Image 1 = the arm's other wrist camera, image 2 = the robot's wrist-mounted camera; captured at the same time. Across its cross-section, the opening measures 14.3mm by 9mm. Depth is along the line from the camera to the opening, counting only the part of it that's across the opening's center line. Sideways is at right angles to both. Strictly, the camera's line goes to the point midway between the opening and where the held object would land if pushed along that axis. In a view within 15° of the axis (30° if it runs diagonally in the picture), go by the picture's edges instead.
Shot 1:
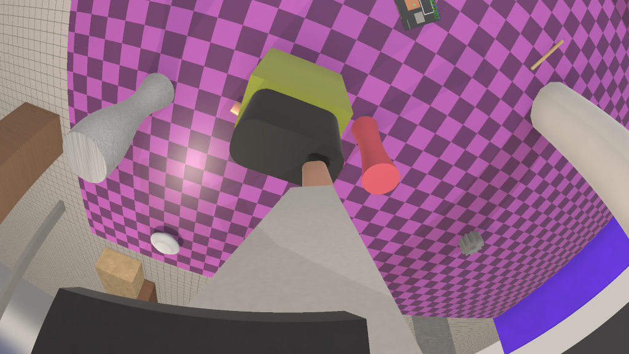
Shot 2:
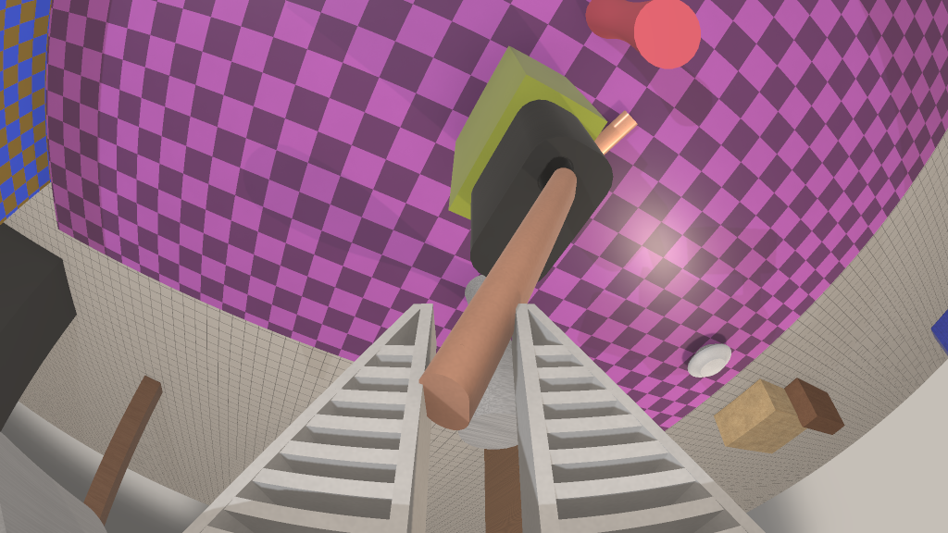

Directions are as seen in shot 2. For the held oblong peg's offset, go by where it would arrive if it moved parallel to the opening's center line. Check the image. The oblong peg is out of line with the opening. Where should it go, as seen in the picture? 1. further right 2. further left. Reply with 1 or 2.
2
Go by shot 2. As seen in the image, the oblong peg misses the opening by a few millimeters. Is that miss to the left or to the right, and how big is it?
To the right, 1.1 mm
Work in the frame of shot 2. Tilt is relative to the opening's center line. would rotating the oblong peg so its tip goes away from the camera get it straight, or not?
no
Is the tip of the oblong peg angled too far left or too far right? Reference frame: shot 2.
Too far right
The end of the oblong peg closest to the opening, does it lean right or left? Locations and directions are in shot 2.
It leans right.
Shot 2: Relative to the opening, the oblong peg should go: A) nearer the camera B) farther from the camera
A
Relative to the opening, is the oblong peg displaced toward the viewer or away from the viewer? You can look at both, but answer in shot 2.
Away from the viewer
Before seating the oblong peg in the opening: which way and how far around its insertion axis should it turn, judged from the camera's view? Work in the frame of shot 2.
clockwise 27.2°
